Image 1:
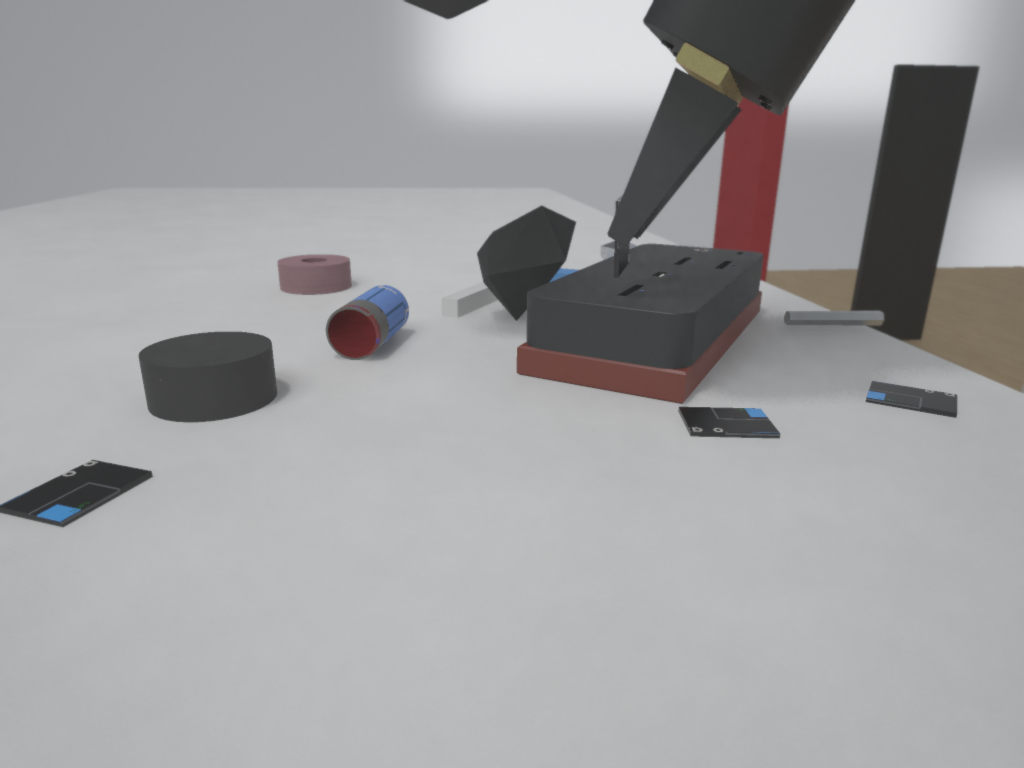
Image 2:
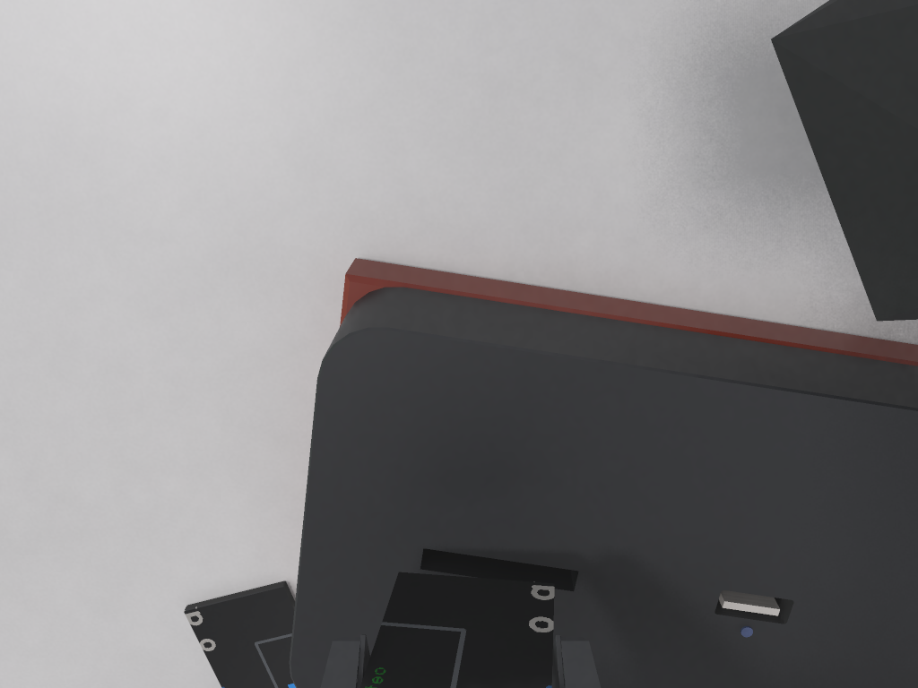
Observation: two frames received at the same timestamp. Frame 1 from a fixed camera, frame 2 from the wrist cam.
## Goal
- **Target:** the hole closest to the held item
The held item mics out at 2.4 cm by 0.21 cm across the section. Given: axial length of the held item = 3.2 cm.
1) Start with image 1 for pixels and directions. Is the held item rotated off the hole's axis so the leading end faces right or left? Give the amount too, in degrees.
2° right
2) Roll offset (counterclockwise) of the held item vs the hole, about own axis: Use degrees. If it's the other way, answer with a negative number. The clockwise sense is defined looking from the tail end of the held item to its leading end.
9
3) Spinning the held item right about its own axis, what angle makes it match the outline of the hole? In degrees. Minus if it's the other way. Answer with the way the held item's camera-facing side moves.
-9
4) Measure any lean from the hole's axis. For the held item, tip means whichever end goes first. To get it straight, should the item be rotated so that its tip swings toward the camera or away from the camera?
Toward the camera
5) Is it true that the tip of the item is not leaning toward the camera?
Yes
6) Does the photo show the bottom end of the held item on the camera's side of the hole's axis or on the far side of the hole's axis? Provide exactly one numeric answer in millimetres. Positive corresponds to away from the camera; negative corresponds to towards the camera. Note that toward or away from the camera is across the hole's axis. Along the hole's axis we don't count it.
-3.0
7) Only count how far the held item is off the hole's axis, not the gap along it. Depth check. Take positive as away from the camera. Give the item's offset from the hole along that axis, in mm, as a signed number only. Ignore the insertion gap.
-3.0
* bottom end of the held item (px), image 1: (621, 269)
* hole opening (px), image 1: (631, 290)
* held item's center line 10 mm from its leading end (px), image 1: (622, 247)
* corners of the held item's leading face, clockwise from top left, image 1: (624, 262), (629, 263), (618, 277), (613, 277)
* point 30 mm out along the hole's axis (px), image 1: (636, 221)
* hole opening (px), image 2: (499, 570)
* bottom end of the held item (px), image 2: (475, 582)
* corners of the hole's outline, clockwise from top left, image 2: (423, 548), (578, 571), (573, 591), (420, 569)
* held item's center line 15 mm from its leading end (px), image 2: (464, 647)
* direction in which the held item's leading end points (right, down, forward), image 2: [0.12, -0.32, 0.94]
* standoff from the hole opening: 9.4 mm
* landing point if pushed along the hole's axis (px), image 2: (476, 547)
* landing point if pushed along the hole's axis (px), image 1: (620, 291)
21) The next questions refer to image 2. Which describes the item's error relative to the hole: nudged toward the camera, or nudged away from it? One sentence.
It's nudged toward the camera.
